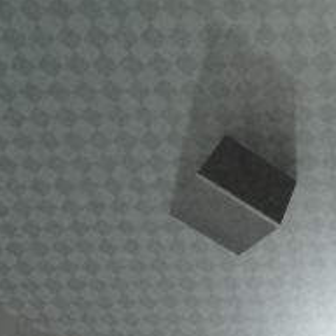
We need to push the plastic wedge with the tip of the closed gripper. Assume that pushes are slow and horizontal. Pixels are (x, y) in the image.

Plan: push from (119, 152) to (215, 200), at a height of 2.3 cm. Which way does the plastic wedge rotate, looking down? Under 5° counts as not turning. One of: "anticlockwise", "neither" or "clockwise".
neither
